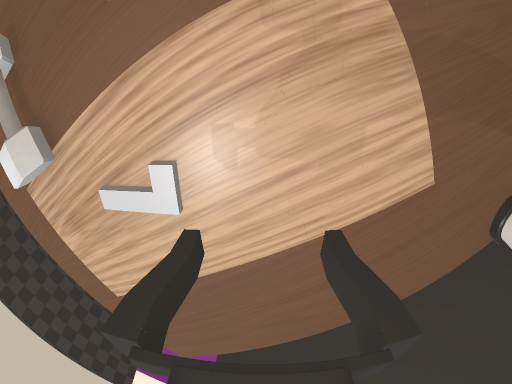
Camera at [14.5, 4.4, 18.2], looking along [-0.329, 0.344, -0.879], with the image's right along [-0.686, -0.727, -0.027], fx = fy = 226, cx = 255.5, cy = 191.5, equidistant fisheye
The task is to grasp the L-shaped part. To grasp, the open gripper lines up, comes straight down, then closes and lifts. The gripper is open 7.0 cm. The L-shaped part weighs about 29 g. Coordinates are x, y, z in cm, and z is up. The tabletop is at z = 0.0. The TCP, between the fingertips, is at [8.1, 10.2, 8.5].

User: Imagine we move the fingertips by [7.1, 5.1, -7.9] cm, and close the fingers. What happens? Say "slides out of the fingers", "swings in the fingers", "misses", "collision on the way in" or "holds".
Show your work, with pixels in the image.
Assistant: Open fingertips: [133, 166] and [203, 164]
Their height above the table: 0.6 cm
Way in: clear.
The fingers overlap it by 0.5 cm from their tips.
Width at the pads: 2.4 cm
Once gripped, the pads press on it head-on.
Weight: about 29 g
Center of mass: [143, 194], 4.0 cm horizontally from the middle of where it's gripped
The pads can hold that.
Answer: holds

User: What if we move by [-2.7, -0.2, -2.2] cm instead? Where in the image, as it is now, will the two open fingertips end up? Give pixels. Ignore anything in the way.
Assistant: [240, 242] and [338, 241]

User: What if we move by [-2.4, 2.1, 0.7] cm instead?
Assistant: [209, 285] and [317, 286]

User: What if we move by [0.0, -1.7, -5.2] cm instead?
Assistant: [231, 185] and [325, 185]

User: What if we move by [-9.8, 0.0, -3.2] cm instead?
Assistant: [297, 280] and [369, 274]

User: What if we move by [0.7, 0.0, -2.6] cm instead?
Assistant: [203, 211] and [308, 212]

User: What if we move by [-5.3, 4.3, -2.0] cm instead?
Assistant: [224, 287] and [308, 287]

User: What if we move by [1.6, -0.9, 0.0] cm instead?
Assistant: [191, 217] and [320, 218]

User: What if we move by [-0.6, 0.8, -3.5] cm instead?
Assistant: [212, 222] and [307, 222]
